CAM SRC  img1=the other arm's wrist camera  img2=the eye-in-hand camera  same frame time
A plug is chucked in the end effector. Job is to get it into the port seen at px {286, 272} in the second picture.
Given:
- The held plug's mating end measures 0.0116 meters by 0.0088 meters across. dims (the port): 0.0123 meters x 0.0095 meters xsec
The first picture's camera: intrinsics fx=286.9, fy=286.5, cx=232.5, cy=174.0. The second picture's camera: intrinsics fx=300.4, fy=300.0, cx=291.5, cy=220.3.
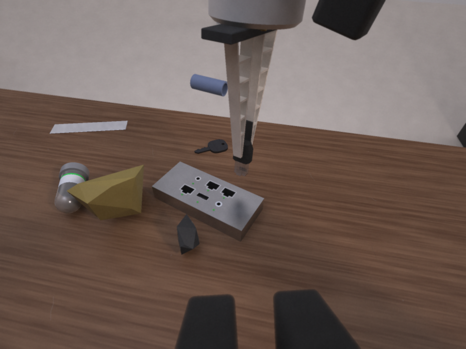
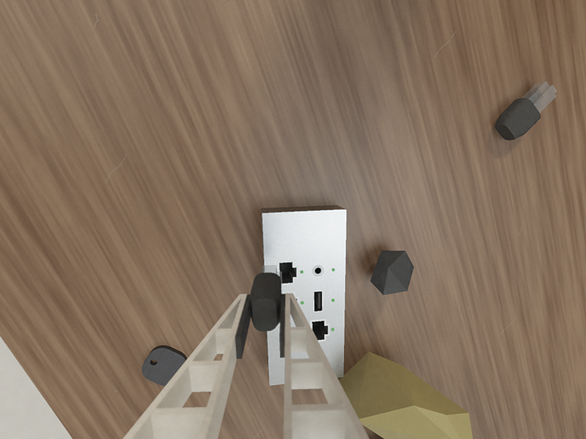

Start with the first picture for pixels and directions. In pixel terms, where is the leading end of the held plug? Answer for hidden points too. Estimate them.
(241, 172)
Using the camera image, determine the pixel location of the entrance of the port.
(228, 192)
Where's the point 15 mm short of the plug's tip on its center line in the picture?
(242, 159)
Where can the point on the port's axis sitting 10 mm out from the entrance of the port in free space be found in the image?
(228, 185)
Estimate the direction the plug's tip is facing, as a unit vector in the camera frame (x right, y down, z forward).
[-0.06, 0.80, 0.59]
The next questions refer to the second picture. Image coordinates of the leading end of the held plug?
(270, 276)
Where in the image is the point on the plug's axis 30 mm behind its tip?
(265, 309)
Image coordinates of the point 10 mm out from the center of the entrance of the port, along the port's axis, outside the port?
(288, 280)
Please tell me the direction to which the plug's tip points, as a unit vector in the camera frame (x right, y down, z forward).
[-0.01, -0.23, 0.97]
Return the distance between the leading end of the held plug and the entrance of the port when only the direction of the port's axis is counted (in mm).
22.6 mm
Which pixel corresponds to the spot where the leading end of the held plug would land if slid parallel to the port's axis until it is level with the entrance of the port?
(267, 260)
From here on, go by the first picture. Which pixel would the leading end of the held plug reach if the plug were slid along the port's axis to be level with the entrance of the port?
(240, 189)
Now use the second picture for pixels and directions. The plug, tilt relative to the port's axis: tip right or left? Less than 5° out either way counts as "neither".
Right
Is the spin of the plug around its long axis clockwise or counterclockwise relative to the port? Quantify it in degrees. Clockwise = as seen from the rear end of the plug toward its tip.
0°
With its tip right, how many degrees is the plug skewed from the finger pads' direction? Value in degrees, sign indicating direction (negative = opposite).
0
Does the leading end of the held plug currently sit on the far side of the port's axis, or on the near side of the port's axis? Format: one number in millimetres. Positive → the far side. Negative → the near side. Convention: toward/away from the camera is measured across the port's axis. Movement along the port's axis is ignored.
-9.6
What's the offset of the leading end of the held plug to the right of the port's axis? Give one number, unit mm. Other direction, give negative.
-8.3
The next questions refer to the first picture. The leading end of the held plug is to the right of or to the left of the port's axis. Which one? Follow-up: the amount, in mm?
Right, 11.6 mm
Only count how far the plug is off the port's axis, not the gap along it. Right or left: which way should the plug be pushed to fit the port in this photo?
It should be pushed to the left.
